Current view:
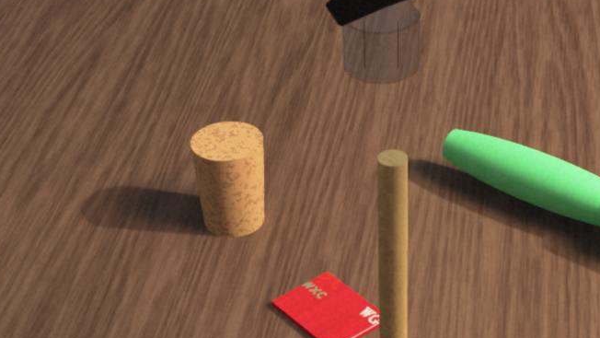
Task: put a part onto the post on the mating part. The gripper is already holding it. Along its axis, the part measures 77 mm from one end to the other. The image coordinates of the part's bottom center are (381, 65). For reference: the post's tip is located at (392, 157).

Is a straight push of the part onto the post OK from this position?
Not yet. Shift the part 2.1 mm right. Then push it straight on.

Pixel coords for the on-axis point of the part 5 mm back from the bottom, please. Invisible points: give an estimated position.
(381, 43)

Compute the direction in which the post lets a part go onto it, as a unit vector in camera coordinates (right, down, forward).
[0.06, 0.80, 0.60]

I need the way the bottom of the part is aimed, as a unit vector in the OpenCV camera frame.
[0.06, 0.80, 0.60]

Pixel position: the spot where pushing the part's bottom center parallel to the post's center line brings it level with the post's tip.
(382, 157)
